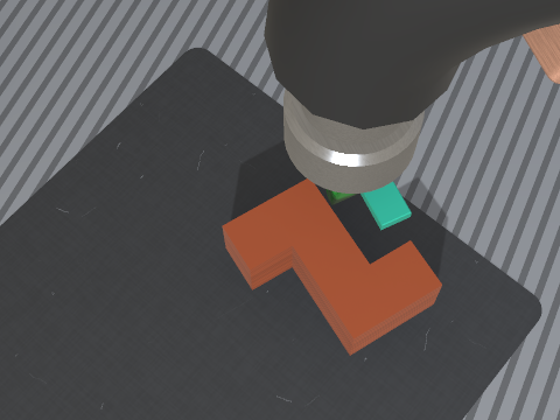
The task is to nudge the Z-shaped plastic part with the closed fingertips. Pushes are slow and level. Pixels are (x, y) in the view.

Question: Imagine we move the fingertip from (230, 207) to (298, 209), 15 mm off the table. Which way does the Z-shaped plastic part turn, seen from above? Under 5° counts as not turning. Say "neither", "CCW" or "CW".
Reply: CW
